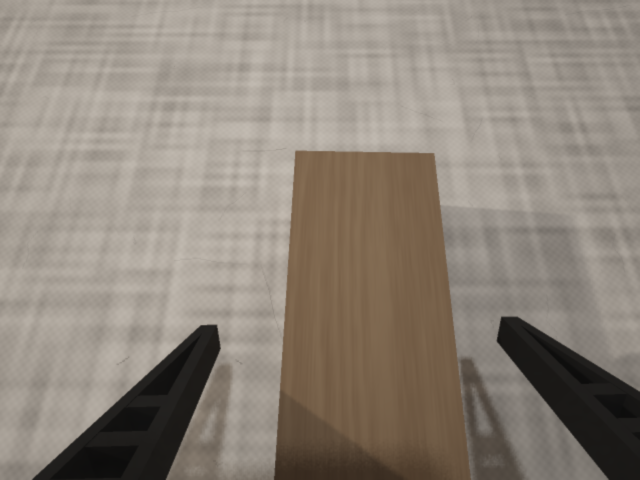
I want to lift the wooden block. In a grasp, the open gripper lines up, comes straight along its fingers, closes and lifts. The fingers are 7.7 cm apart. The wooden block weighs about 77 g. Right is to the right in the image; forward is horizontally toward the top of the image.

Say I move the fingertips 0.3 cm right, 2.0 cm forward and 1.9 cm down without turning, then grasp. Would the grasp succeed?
Yes
